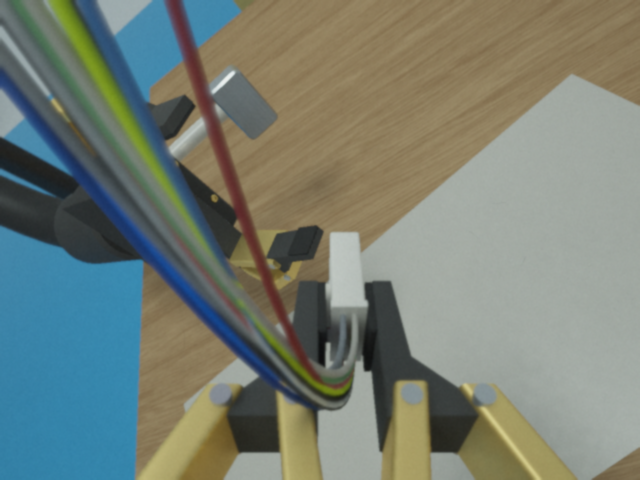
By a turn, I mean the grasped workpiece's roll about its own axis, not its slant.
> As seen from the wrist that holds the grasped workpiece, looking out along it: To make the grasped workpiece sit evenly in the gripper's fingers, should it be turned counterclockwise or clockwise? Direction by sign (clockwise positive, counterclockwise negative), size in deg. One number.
0
